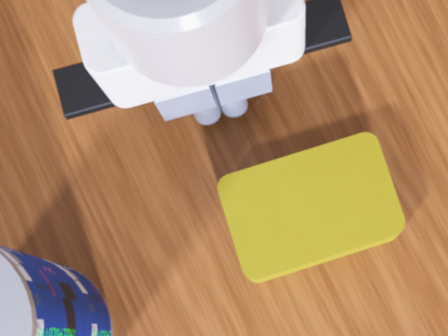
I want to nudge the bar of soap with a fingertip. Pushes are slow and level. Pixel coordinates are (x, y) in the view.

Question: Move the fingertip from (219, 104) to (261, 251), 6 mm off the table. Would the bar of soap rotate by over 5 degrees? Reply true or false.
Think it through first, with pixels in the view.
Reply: In the view, it goes mostly down.
The center of mass is at (310, 208).
The push's line passes left of the center of mass.
Pushing down, left of the center of mass, turns it counterclockwise.
Answer: true
